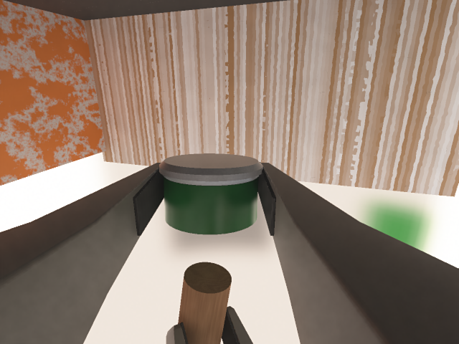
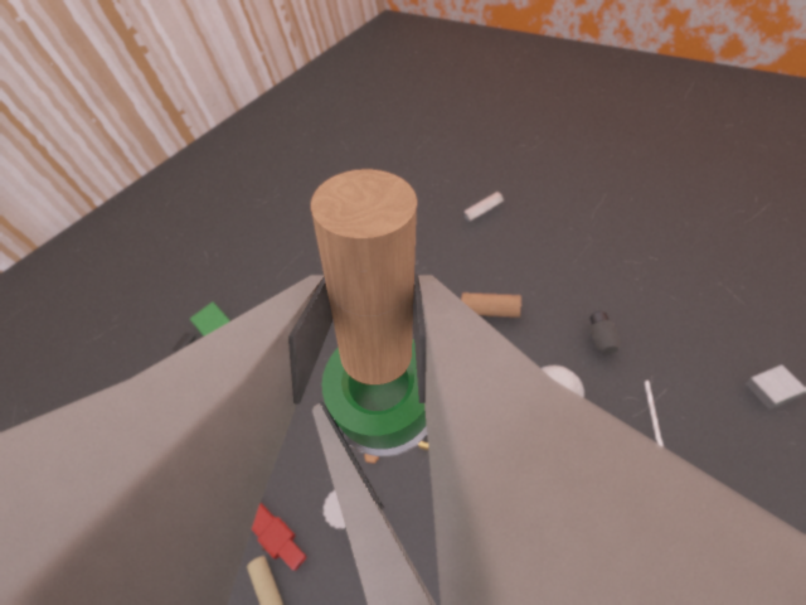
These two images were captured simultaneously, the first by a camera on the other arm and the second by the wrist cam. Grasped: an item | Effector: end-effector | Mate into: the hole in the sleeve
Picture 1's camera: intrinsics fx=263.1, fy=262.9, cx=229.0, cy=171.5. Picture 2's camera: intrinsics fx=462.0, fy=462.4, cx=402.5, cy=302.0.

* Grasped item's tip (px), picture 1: [208, 276]
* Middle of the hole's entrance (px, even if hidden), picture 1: [211, 215]
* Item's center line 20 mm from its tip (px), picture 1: [202, 314]
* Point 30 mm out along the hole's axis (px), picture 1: [211, 277]
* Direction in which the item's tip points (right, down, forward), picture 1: [0.15, -0.96, -0.25]
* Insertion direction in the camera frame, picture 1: [0.02, -0.98, -0.20]
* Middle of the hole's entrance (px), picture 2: [377, 379]
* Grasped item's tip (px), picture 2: [376, 352]
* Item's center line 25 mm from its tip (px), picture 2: [371, 299]
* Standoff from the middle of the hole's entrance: 26.7 mm
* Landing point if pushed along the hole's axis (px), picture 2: [386, 386]
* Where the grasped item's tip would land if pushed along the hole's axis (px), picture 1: [208, 218]

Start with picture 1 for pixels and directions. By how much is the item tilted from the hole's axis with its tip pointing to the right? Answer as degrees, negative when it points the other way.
7

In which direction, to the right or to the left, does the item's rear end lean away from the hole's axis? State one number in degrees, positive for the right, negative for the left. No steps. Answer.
-7

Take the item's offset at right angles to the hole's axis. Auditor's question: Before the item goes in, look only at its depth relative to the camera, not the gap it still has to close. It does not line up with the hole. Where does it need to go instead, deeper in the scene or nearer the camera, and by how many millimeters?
Deeper in the scene, 3.8 mm

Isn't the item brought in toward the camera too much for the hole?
Yes

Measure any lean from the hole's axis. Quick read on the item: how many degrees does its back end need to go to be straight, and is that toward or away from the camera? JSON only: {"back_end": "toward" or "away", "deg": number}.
{"back_end": "toward", "deg": 4}

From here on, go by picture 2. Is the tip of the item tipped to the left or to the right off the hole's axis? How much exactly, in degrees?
7 degrees left

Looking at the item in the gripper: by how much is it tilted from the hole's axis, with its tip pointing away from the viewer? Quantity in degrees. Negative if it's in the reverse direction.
-5
